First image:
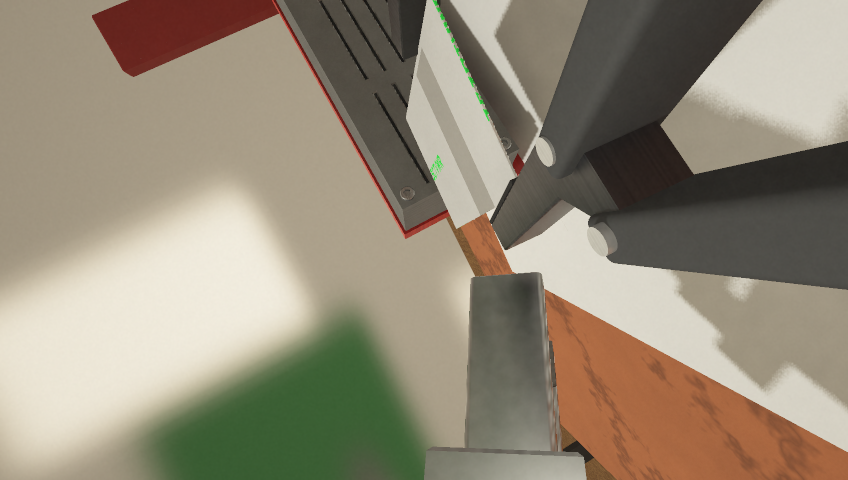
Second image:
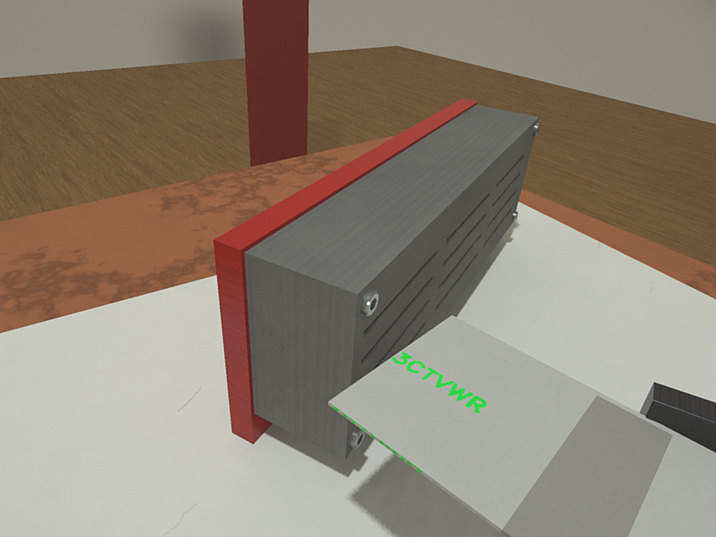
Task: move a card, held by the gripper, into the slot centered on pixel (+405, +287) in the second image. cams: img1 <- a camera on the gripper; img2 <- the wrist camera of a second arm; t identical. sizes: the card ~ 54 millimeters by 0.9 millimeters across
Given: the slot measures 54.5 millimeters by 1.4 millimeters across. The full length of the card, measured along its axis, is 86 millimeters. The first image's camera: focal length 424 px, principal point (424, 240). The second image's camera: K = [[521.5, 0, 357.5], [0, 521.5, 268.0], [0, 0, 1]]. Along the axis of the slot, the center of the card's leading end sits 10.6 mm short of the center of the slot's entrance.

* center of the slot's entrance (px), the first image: (400, 136)
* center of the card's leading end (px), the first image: (431, 173)
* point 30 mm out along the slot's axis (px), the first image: (396, 100)
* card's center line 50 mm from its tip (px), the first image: (451, 137)
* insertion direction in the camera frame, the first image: [0.00, 0.26, 0.97]
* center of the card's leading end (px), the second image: (397, 353)
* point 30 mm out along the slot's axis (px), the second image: (499, 320)
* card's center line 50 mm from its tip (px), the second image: (580, 465)
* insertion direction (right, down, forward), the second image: [-0.87, -0.30, 0.38]
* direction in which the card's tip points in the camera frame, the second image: [-0.75, -0.39, 0.53]
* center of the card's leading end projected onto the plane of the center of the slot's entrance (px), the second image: (362, 339)
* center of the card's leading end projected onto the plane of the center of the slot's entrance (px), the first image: (431, 182)

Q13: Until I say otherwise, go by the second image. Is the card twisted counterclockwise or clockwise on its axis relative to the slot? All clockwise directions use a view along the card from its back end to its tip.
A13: clockwise

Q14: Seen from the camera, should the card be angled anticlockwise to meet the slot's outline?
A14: Yes

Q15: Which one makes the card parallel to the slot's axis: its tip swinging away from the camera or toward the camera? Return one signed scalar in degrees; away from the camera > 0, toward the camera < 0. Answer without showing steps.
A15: -9

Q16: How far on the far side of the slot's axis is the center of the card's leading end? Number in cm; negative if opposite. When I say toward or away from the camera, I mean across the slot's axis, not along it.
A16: -2.11

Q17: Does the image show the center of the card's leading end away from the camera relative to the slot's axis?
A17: no

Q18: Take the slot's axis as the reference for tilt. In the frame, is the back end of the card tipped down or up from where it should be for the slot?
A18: down

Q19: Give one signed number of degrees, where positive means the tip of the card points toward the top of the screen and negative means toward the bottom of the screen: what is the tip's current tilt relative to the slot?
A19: 8

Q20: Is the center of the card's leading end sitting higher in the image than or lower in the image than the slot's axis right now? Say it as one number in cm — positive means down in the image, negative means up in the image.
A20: 1.85

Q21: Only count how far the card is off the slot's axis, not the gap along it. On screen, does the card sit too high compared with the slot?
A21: No

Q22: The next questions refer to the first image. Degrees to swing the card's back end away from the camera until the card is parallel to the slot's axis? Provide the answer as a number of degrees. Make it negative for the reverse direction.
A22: 11

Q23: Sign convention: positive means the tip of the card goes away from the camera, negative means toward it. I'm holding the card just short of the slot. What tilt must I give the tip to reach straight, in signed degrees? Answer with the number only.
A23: -11
